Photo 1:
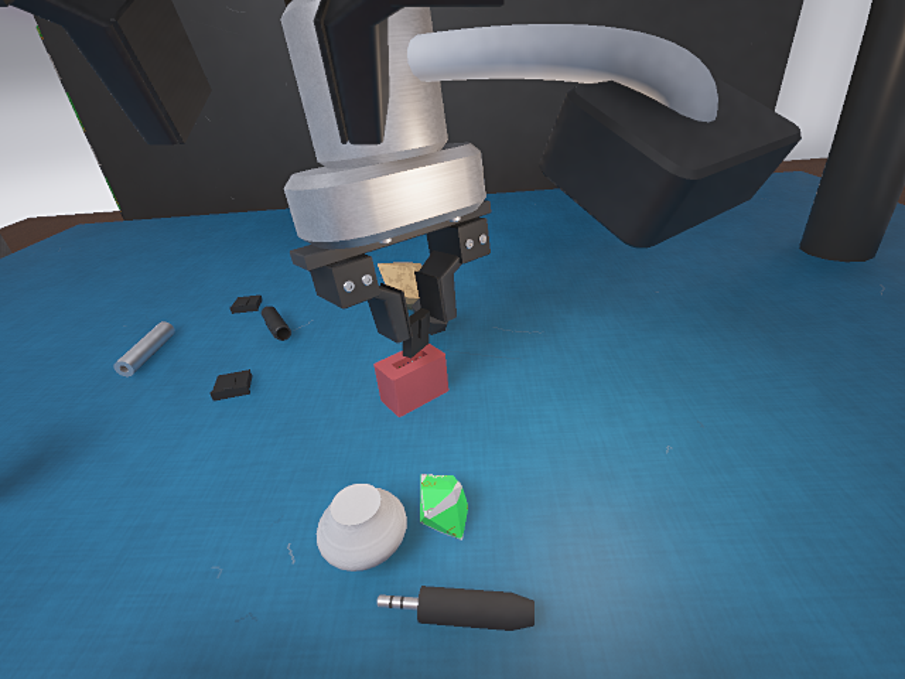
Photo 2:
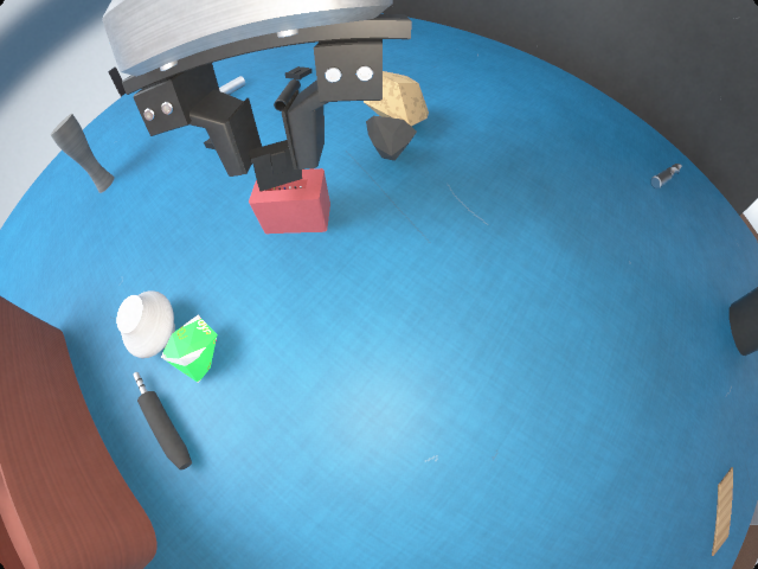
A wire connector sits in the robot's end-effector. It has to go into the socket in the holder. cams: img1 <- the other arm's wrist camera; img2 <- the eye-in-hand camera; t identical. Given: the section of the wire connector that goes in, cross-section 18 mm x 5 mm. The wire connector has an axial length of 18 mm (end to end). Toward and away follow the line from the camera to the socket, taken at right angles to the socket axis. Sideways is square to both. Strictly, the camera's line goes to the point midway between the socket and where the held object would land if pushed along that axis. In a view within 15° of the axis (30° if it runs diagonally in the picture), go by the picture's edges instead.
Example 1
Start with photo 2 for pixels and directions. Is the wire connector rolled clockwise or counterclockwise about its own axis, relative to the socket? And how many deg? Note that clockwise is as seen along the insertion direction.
counterclockwise, 27°
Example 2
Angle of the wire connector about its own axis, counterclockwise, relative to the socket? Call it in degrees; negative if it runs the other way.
27
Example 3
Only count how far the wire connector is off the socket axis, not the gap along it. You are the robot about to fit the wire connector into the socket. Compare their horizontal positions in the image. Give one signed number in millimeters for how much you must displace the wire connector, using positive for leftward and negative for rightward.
-2.2 mm
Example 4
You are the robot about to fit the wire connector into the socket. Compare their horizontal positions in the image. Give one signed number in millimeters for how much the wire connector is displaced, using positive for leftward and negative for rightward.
+2.2 mm
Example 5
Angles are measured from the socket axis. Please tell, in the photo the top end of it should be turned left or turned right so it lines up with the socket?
left
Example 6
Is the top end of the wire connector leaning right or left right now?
Right
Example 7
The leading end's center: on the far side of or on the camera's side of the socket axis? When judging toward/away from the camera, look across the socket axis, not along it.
camera's side
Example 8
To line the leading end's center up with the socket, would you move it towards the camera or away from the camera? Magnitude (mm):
away, 6.2 mm
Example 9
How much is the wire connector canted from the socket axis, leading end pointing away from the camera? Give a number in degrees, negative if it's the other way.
4
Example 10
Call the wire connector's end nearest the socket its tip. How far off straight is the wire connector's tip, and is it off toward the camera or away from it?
4°, away from the camera
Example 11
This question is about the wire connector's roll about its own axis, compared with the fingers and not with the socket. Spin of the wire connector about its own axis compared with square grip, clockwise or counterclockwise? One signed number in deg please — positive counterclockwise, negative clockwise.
27
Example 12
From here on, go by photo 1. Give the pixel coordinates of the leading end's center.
(416, 350)
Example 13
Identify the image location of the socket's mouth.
(409, 359)
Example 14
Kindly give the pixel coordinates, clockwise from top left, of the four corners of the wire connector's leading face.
(402, 356), (420, 341), (429, 343), (411, 358)
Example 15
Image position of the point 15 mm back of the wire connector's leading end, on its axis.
(416, 322)
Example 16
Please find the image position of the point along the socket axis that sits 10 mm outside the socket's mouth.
(407, 342)
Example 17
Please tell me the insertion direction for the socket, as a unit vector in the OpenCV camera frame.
[0.07, 0.85, 0.52]
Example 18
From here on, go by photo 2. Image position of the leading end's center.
(279, 181)
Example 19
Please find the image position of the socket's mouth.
(286, 185)
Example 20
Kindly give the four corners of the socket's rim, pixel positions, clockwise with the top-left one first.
(268, 182), (307, 179), (305, 188), (265, 191)
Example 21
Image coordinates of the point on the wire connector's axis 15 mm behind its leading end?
(275, 153)
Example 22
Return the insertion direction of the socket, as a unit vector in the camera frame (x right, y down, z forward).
[0.00, 0.44, 0.90]
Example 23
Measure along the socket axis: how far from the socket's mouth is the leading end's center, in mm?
8.4 mm
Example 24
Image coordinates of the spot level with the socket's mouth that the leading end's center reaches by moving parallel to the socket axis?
(284, 195)
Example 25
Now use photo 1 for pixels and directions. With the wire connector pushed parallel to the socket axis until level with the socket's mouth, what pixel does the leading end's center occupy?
(418, 364)
